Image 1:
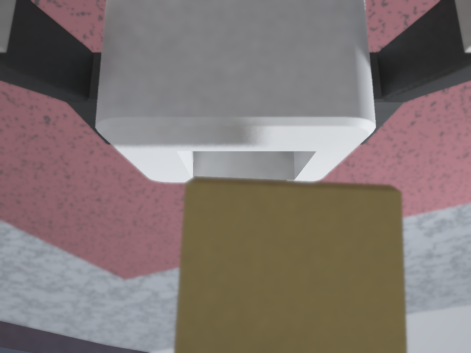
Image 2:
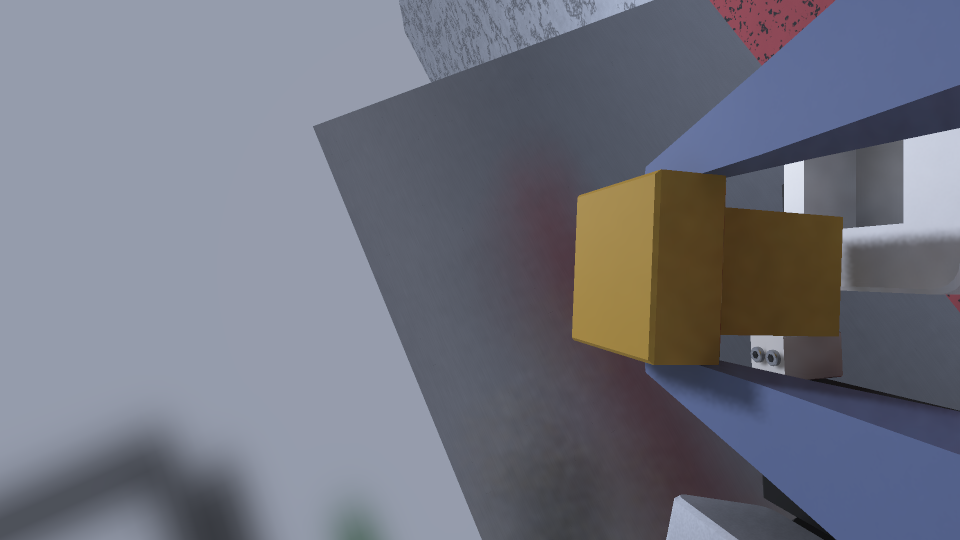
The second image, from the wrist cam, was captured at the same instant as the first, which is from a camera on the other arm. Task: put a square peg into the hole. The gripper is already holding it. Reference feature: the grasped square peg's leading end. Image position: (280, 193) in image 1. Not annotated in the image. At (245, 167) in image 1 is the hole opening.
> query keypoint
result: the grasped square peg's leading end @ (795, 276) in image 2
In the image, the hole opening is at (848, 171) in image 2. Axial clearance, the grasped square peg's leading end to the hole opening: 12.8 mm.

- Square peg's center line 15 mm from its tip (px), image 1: (278, 271)
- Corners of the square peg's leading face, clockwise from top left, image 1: (194, 176), (390, 184), (337, 204), (208, 198)
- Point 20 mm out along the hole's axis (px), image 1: (245, 238)
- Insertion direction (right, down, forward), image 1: [0.00, -0.98, 0.21]
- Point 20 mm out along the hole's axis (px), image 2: (790, 168)
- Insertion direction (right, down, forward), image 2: [0.98, 0.00, 0.20]
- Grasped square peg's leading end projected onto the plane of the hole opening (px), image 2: (831, 276)
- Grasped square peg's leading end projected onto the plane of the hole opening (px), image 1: (278, 131)

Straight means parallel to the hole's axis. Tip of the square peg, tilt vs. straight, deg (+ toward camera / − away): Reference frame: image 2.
-2.2°

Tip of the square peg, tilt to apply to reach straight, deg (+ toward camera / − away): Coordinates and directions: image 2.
2.2°

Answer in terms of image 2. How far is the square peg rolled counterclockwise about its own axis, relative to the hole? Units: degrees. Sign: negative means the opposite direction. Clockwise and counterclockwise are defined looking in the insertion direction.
0.0

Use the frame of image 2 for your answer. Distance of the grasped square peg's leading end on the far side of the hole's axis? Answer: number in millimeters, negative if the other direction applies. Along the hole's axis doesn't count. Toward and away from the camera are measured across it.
3.0

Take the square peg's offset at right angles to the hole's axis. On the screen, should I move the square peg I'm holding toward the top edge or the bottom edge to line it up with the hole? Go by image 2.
top

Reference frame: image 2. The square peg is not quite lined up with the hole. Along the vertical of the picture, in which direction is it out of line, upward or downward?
Downward

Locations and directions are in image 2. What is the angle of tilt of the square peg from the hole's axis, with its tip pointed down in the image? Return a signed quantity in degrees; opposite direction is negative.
2.7

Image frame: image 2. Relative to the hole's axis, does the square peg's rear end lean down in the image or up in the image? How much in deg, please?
2.7° up

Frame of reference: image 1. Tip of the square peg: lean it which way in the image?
Left
